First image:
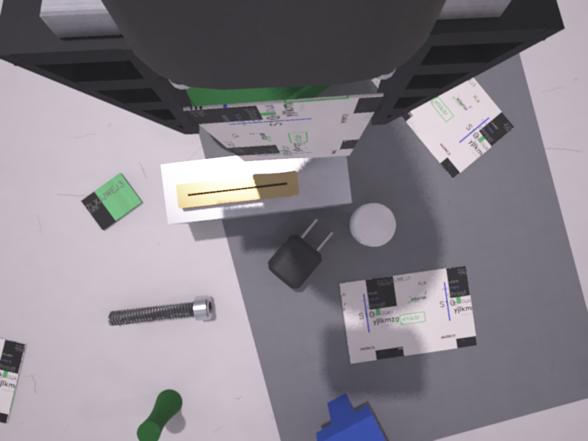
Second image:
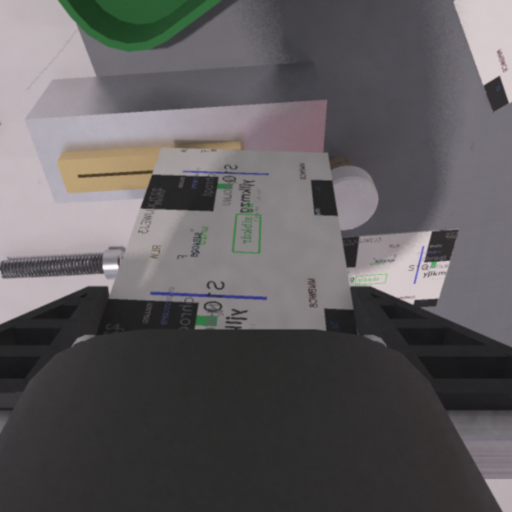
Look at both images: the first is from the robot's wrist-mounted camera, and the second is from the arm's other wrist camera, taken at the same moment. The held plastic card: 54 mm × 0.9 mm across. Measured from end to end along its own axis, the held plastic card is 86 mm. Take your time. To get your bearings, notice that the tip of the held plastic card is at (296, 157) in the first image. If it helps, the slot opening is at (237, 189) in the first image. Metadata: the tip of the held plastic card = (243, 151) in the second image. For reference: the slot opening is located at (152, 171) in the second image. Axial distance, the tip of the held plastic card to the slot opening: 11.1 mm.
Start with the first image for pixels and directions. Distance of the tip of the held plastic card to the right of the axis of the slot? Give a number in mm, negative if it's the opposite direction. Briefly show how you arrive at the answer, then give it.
Tip at (296, 157), slot at (237, 189)
Gap along the axis ≈ 11.1 mm
Pushed straight in, it lands at (296, 161)
Its miss has a component of 58.7 px right
Scale that way ≈ 1.84 px/mm
Offset = 58.7 / 1.84 = 31.9 mm
Answer: 31.9
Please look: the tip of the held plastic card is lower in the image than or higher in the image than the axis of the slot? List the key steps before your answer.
Tip at (296, 157), slot at (237, 189)
Gap along the axis ≈ 11.1 mm
Pushed straight in, it lands at (296, 161)
Its miss has a component of 27.7 px toward the top of the picture
Scale that way ≈ 1.84 px/mm
Offset = 27.7 / 1.84 = 15.1 mm
Answer: higher
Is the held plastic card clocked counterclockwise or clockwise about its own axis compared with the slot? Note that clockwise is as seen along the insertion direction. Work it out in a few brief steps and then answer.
Across its tip, its midline runs from (247, 161) to (346, 154)
Matched to the slot, that would run from (247, 164) to (346, 151)
So it's rolled about 4° clockwise
Answer: clockwise
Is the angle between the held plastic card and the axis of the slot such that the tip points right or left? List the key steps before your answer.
Tip at (296, 157)
50 mm back along its center line: (290, 134)
If it were straight, that would be at (298, 133)
The difference has a component of 8.8 px left
At about 2.71 px/mm, that's 8.8 / 2.71 = 3.2 mm
Its back end leans asin(3.2 / 50) = 4° that way, so its tip points right
Answer: right
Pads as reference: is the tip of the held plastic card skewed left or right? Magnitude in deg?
4° right
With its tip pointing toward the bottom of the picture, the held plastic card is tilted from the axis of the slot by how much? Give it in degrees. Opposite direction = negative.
0
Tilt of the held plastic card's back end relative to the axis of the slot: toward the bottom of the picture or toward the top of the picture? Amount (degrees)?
0°
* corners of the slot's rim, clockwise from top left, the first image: (189, 193), (285, 182), (285, 184), (189, 196)
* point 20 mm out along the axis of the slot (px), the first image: (231, 185)
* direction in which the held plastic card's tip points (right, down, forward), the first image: [0.06, 0.00, 1.00]
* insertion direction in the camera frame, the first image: [-0.01, 0.00, 1.00]
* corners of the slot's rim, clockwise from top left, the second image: (80, 174), (224, 165), (224, 169), (81, 177)
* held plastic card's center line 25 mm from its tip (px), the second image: (240, 192)
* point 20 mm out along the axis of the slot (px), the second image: (145, 202)
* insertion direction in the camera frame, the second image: [0.00, -0.71, 0.71]
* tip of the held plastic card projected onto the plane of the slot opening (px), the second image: (243, 135)
